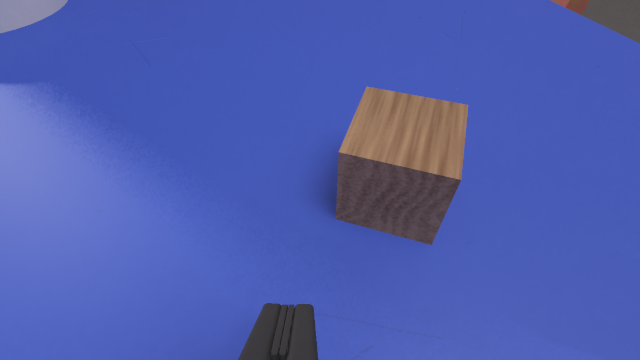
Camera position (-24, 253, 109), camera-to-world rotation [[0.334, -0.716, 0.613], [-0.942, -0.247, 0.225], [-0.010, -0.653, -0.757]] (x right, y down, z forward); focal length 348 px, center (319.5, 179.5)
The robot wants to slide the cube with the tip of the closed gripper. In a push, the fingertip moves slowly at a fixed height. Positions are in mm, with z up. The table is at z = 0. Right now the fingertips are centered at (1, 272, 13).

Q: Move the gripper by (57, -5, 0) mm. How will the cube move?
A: It slides, and turns clockwise by about 15° (seen from above).

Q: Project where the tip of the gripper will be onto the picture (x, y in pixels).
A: (362, 182)

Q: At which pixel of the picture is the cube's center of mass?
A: (398, 165)

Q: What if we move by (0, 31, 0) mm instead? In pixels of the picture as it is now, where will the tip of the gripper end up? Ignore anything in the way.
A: (188, 295)

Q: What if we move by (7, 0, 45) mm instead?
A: (280, 213)

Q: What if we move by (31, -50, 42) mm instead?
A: (565, 198)

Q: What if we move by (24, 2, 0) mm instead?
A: (314, 253)
